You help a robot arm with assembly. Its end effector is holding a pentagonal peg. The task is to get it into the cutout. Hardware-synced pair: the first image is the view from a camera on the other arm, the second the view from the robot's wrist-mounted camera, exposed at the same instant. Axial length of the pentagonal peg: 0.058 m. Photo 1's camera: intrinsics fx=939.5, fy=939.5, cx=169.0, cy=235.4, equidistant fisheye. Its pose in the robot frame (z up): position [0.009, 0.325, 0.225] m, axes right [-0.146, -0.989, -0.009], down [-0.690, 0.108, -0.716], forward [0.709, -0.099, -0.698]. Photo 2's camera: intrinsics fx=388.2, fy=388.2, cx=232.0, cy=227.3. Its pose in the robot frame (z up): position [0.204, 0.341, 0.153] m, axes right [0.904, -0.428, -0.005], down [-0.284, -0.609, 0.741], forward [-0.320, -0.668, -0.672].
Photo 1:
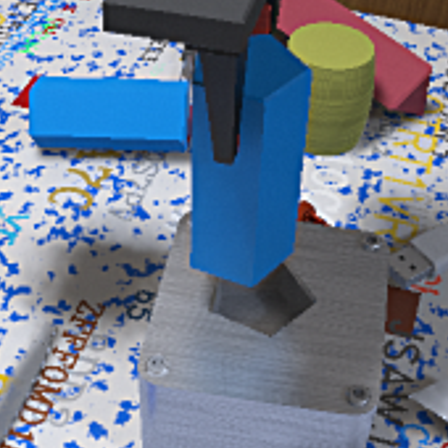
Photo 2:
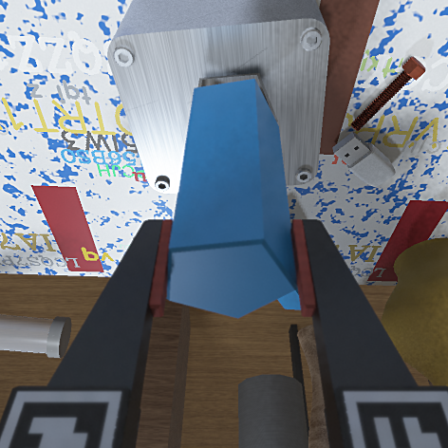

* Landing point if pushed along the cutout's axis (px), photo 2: (231, 93)
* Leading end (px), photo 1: (238, 249)
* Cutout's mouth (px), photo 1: (260, 292)
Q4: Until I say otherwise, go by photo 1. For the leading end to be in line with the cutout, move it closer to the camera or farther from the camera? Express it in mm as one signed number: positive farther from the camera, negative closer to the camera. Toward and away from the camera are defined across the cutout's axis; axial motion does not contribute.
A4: -1
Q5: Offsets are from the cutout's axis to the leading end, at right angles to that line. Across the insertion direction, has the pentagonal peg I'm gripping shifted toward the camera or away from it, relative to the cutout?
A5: It has shifted away from the camera.
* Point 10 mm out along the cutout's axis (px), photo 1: (262, 267)
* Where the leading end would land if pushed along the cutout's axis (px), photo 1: (235, 288)
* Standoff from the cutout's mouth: 15 mm
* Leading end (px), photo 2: (231, 119)
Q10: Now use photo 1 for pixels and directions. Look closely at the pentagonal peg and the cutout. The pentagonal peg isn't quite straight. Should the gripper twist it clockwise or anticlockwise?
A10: clockwise
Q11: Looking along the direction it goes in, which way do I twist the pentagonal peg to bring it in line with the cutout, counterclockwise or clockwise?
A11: Twist it 4° clockwise.
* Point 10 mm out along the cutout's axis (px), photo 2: (232, 129)
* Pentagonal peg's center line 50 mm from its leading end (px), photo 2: (228, 252)
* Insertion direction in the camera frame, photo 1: [0.01, 0.72, 0.70]
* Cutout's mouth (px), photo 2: (232, 112)
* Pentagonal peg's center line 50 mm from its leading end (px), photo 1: (246, 92)
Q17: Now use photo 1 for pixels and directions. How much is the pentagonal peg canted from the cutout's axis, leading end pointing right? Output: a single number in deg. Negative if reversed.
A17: 0
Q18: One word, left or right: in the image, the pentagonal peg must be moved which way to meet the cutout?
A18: right
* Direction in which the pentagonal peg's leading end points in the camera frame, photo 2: [0.01, -0.74, 0.67]
